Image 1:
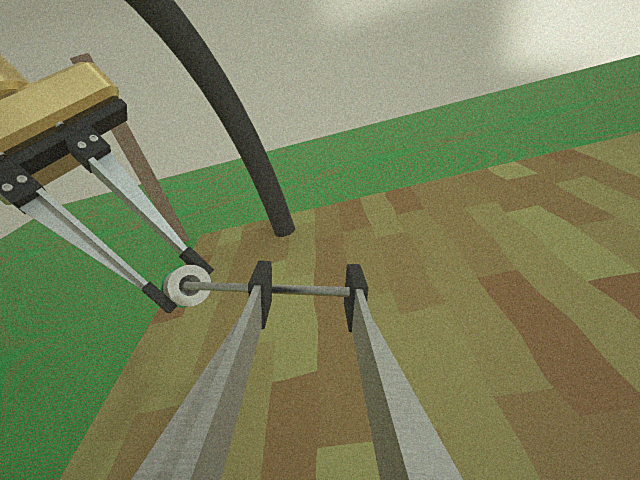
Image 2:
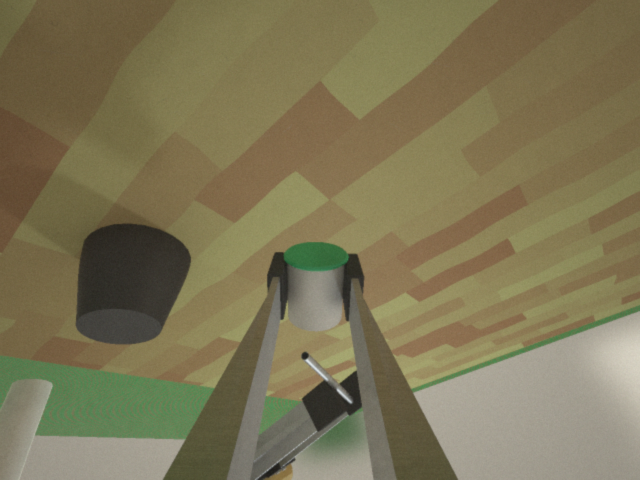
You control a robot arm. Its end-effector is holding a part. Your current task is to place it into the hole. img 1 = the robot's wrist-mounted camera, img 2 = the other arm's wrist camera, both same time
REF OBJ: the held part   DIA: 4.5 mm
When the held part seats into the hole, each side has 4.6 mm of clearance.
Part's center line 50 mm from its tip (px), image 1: (258, 288)
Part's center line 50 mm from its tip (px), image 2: (332, 382)
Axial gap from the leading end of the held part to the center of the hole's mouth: 23.2 mm
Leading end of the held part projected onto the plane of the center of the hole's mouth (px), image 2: (305, 318)
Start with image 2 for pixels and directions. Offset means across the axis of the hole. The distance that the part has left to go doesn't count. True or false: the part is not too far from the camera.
True
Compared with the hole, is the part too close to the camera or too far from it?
Too close
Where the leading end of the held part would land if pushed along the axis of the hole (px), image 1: (180, 287)
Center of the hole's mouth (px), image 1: (190, 285)
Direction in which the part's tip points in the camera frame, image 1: [-0.90, 0.03, 0.43]
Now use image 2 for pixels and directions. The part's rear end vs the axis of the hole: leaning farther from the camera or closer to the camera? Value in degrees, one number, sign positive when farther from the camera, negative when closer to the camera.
+28.5
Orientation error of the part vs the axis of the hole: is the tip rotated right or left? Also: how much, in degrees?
Left, 20.3°
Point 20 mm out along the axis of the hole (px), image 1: (195, 283)
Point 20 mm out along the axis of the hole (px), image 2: (314, 346)
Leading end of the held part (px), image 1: (186, 285)
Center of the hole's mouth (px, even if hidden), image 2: (314, 314)
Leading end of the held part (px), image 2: (304, 355)
